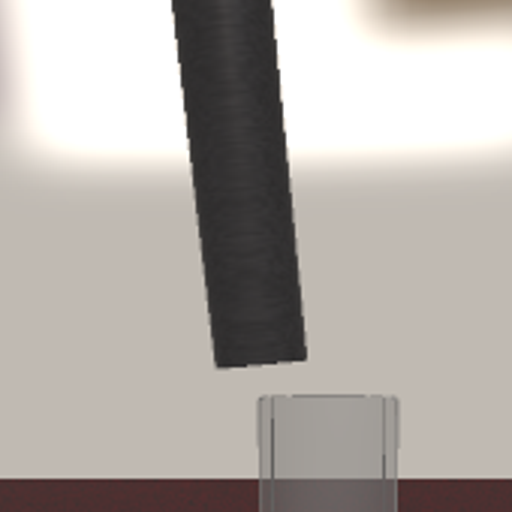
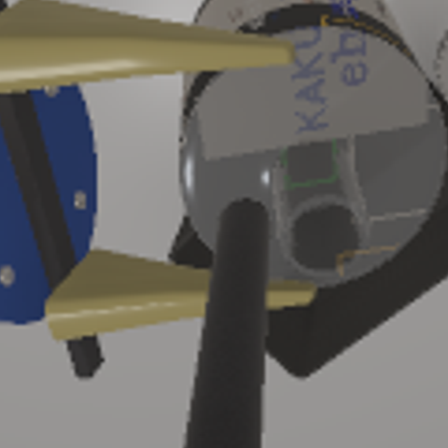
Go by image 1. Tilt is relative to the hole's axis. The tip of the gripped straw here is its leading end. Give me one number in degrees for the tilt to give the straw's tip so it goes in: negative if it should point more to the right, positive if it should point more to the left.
+6°
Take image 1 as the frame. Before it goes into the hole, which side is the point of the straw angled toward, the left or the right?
It's angled toward the right.
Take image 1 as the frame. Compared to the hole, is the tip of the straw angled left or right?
Right.
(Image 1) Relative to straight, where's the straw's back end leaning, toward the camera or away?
It's leaning toward the camera.
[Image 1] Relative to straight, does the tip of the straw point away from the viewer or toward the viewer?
away
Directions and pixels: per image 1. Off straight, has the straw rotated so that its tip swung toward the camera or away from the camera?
Away from the camera
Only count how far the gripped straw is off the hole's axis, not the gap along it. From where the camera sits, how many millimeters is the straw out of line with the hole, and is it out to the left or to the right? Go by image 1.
8.4 mm, to the left
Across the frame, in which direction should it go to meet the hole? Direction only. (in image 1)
right
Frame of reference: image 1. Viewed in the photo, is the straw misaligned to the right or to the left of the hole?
Left
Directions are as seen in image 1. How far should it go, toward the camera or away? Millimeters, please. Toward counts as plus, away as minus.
-16.5 mm
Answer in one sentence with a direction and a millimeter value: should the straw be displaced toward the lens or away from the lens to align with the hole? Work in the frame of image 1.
It should be displaced 16.5 mm away from the lens.
